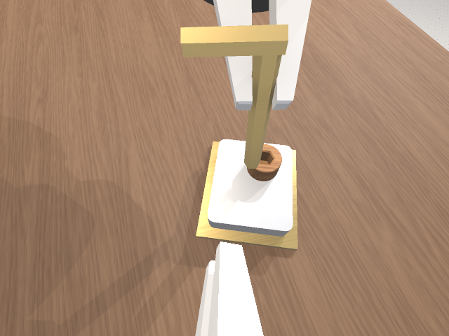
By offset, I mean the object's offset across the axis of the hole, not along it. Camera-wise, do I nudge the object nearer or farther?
farther
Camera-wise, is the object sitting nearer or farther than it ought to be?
nearer
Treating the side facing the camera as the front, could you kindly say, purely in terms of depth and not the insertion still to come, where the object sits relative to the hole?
In front of it
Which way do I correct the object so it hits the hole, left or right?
right
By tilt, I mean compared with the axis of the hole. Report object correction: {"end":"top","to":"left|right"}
{"end":"top","to":"right"}
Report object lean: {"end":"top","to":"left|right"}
{"end":"top","to":"left"}
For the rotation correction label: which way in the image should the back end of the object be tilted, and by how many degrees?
Right, 2°
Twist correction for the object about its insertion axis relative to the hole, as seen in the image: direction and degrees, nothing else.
clockwise 7°
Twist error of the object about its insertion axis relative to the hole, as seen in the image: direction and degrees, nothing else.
counterclockwise 7°
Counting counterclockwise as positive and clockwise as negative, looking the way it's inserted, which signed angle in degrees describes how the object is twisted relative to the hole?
7°
